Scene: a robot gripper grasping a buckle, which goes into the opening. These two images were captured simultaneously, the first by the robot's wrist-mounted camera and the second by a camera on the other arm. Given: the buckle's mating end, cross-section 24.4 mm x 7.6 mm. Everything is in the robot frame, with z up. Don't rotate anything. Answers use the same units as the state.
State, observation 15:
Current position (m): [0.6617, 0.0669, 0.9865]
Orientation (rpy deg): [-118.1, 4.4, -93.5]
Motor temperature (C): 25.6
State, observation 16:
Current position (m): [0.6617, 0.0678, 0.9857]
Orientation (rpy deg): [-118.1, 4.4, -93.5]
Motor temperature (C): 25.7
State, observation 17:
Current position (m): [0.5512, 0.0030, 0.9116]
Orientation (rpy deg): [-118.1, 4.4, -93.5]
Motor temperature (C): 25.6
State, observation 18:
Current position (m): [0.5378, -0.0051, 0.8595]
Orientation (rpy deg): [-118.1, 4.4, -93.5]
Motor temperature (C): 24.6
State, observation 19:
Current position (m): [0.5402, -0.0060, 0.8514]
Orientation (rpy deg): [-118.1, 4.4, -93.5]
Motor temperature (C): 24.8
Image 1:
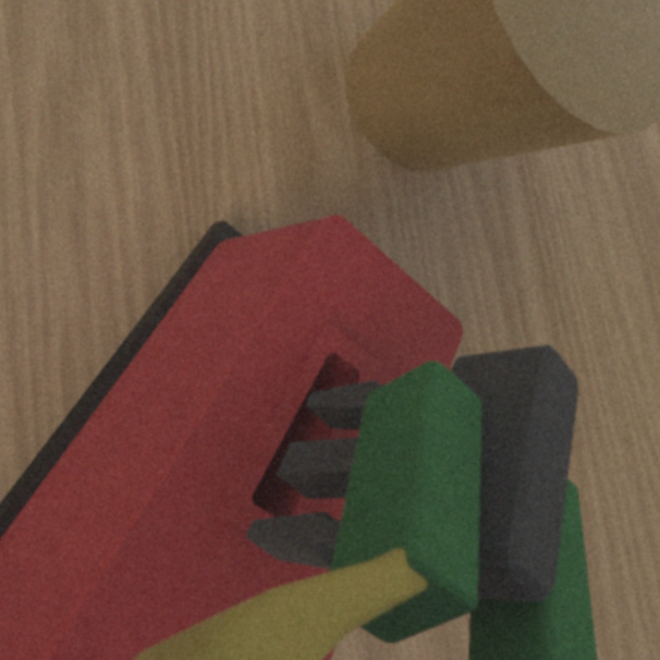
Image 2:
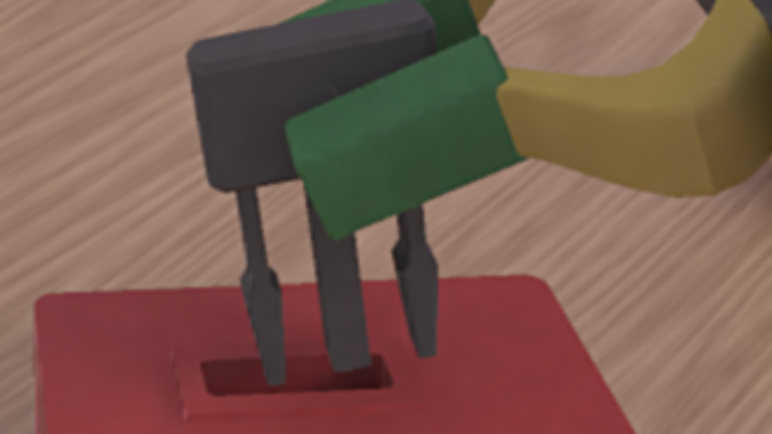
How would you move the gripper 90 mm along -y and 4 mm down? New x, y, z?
[0.5402, -0.0960, 0.8474]
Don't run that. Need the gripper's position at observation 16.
[0.6617, 0.0678, 0.9857]
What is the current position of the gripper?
[0.5402, -0.0060, 0.8514]
